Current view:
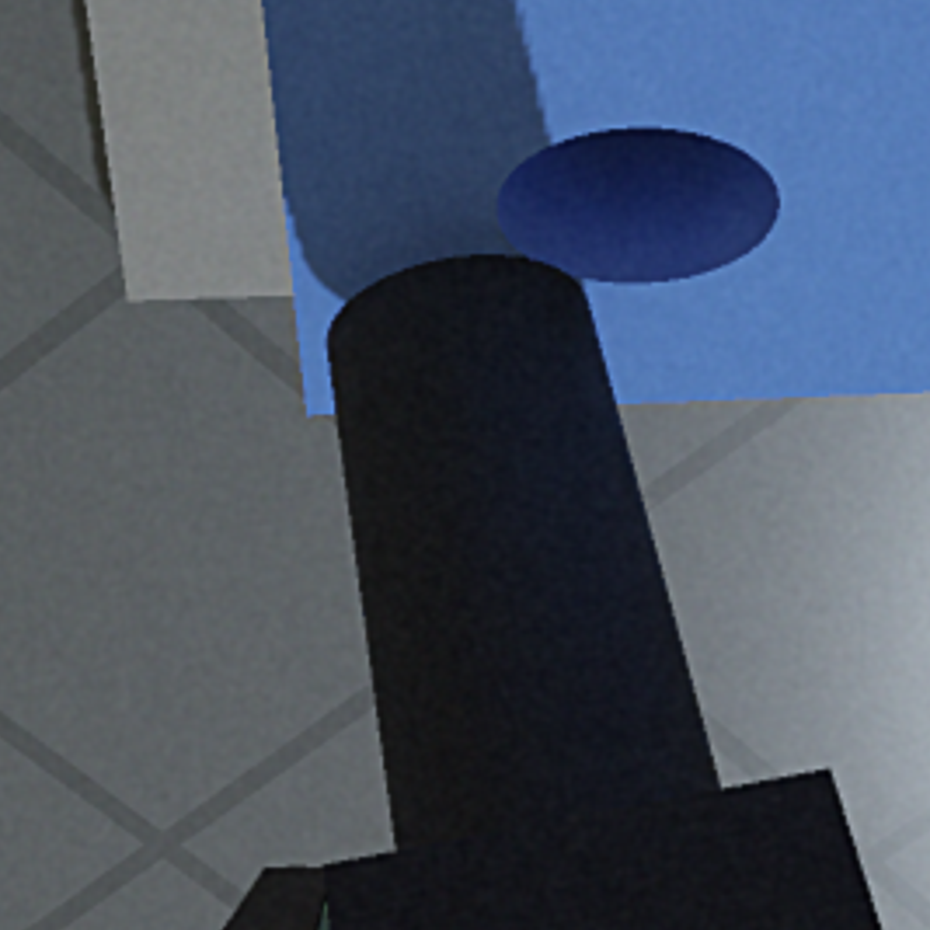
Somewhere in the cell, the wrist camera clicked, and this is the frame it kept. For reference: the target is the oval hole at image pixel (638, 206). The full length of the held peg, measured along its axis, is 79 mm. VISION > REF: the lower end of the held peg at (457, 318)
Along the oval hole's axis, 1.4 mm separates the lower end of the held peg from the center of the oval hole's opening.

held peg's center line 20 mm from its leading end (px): (499, 520)
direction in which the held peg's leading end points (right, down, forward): [-0.26, -0.45, 0.86]
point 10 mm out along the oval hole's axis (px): (635, 302)
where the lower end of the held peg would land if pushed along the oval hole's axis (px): (459, 305)
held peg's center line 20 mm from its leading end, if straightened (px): (432, 530)

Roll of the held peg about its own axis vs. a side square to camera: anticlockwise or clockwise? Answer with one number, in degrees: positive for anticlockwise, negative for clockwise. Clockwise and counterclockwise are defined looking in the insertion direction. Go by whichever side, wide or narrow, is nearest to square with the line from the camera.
-5

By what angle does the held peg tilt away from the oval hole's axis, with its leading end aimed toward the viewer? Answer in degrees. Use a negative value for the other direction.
-2

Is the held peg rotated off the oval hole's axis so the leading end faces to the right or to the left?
left

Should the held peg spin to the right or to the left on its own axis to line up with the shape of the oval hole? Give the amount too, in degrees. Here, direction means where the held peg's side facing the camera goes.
right, 1 degree

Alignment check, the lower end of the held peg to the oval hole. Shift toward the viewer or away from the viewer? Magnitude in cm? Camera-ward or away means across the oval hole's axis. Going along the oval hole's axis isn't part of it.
toward, 0.8 cm
